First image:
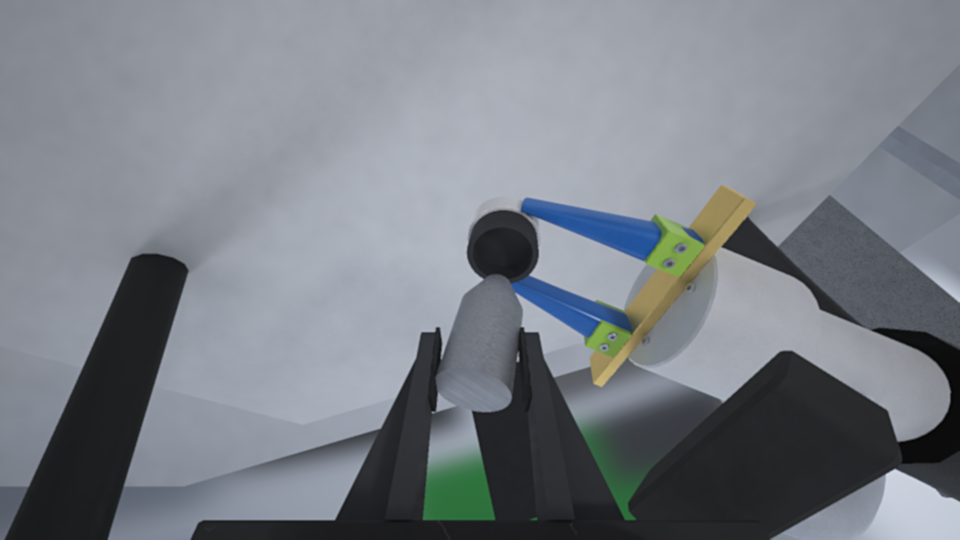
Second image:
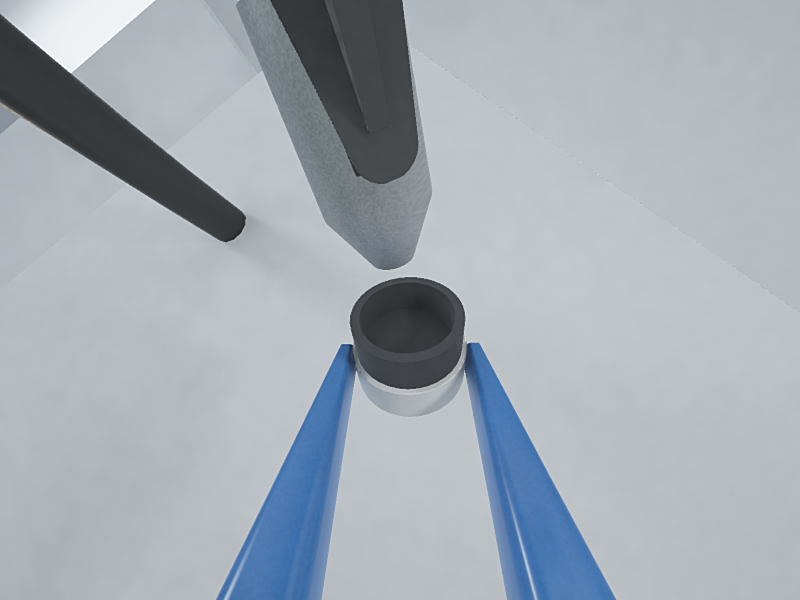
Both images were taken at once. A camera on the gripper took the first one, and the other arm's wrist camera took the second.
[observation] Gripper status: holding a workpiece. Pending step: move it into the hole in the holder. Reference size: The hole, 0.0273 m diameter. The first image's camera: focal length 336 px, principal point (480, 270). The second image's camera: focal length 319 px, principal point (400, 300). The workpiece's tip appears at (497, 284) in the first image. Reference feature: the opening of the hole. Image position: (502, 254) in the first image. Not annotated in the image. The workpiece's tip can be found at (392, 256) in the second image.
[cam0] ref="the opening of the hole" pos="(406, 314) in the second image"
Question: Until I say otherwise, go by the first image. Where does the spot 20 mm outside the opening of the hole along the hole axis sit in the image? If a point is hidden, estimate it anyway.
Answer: (500, 280)
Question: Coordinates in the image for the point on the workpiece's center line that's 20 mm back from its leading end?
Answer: (488, 321)
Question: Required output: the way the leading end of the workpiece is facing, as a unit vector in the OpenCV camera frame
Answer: [0.20, -0.64, 0.74]
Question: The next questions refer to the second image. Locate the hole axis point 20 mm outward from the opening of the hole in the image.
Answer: (402, 256)
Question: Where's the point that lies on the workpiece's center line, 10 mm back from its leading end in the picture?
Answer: (382, 219)
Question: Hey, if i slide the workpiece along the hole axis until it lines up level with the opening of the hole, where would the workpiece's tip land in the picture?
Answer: (398, 313)
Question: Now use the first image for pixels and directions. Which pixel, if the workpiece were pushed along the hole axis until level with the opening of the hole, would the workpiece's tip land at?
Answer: (499, 258)
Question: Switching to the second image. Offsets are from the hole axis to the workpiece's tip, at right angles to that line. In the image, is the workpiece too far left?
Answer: Yes
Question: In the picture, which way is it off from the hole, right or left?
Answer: left
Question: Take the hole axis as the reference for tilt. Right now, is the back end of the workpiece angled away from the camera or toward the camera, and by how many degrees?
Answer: Away from the camera, 3.8 degrees
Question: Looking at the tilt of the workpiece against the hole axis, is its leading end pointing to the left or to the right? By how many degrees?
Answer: 8.6° right
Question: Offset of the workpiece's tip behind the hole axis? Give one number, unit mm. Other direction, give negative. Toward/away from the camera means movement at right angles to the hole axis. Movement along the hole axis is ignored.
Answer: 0.5
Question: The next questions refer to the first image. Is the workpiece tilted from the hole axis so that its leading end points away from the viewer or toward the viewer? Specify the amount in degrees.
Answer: 7.6° toward
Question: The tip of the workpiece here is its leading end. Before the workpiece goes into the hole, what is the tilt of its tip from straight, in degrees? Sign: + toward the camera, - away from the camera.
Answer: +7.6°
